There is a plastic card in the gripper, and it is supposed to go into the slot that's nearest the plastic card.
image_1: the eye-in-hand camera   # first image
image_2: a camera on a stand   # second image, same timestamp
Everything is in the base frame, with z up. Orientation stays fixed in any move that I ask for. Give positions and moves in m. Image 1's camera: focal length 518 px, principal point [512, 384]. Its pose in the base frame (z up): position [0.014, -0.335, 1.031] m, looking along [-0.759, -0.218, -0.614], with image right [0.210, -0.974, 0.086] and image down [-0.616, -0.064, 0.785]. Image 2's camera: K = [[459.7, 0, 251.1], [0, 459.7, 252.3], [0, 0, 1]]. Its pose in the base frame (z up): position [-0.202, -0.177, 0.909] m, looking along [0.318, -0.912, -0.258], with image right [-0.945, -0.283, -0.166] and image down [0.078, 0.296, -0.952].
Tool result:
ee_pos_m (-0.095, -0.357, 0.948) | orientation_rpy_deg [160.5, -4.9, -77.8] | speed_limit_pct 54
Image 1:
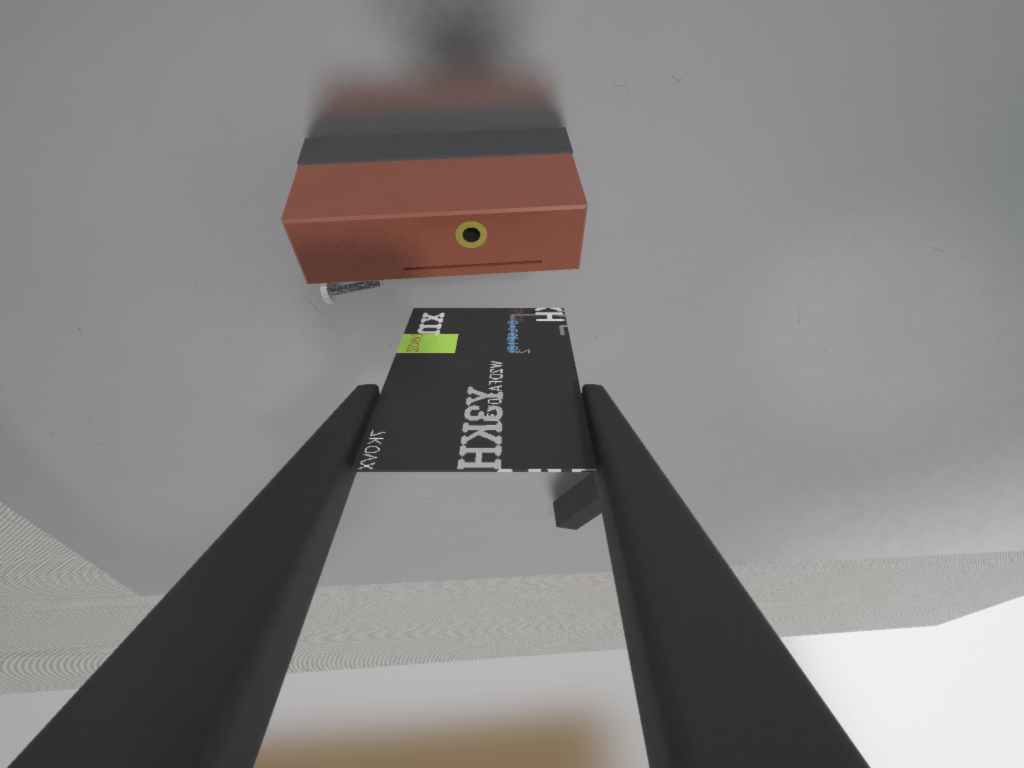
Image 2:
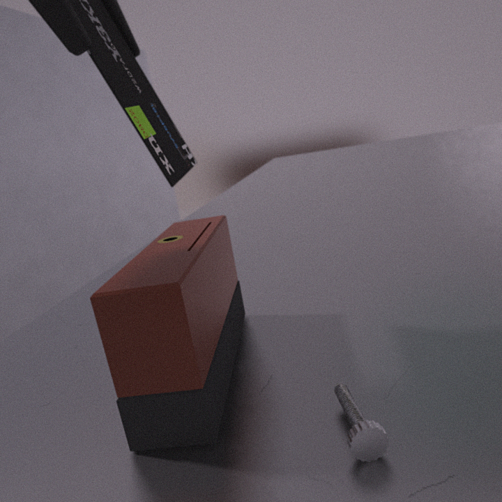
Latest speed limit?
54%
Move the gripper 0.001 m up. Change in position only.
(0.000, 0.000, 0.001)
